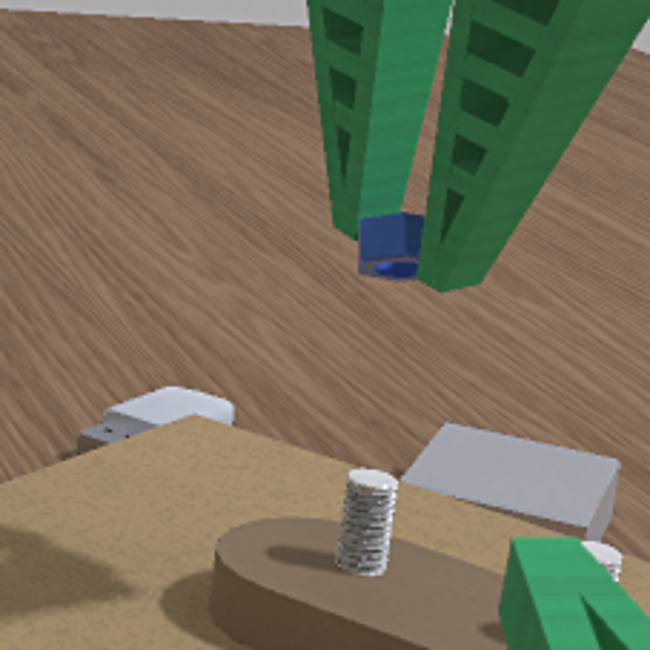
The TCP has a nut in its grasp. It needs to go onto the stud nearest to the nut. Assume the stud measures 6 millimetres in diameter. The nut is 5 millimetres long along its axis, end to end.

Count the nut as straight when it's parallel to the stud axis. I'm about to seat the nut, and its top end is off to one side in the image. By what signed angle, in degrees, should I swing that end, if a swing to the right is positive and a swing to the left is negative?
8°
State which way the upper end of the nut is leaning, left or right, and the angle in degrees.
Left, 8 degrees
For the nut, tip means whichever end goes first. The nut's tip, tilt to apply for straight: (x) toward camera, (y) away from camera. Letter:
y
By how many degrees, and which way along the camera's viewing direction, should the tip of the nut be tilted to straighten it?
30° away from the camera
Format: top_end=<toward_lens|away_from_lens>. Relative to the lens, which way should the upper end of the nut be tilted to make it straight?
top_end=toward_lens
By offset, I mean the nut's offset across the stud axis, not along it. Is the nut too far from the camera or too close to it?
Too far from the camera, by 1.6 mm.
